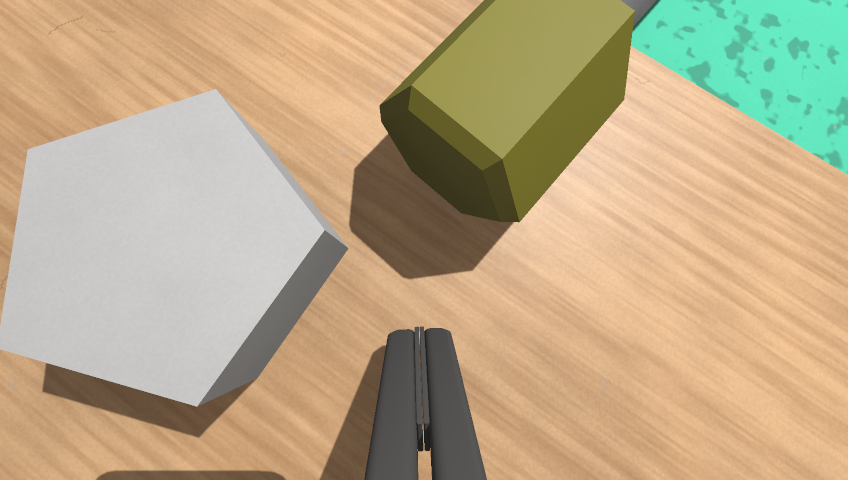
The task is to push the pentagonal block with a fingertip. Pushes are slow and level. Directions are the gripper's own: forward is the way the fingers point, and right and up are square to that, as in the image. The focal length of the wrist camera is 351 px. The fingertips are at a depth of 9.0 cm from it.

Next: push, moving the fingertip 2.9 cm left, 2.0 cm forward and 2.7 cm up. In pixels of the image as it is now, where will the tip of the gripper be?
[307, 215]

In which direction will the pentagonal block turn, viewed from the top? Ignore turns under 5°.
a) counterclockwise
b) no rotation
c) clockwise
a
